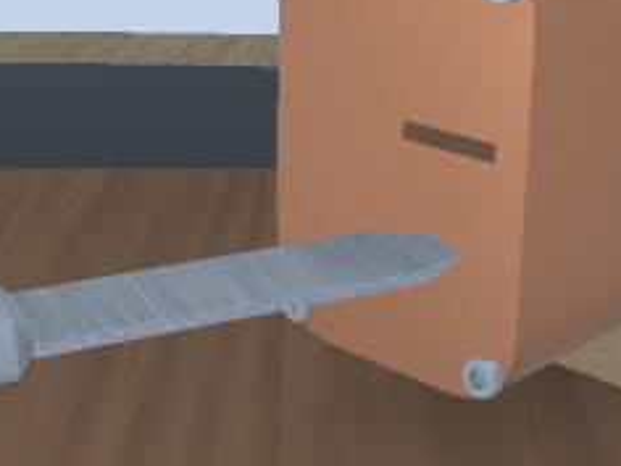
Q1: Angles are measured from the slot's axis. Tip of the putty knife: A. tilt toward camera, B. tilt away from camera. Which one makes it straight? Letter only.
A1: B
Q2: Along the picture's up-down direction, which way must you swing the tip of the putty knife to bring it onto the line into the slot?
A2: Upward
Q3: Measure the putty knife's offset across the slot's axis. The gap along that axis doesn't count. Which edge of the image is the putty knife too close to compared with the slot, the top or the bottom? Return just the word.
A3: bottom
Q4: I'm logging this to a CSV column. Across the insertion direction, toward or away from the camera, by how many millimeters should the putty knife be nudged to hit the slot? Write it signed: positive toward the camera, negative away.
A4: 3
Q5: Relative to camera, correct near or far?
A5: Near
